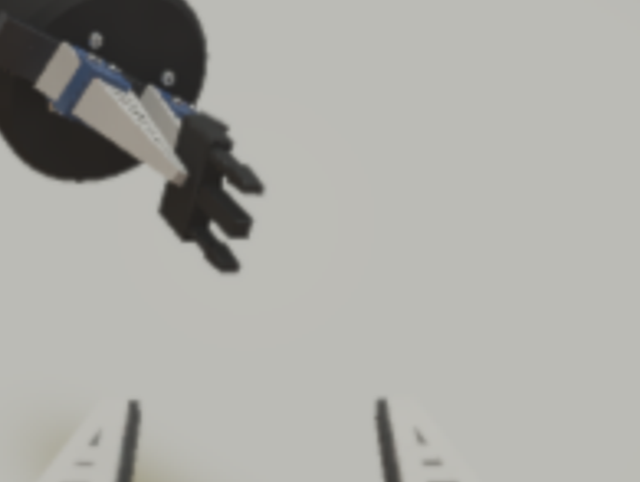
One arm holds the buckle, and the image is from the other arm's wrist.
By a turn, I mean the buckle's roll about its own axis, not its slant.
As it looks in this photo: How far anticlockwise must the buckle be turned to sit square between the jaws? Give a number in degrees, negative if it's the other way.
-21
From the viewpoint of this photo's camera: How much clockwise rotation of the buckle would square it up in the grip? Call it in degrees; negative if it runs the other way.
21
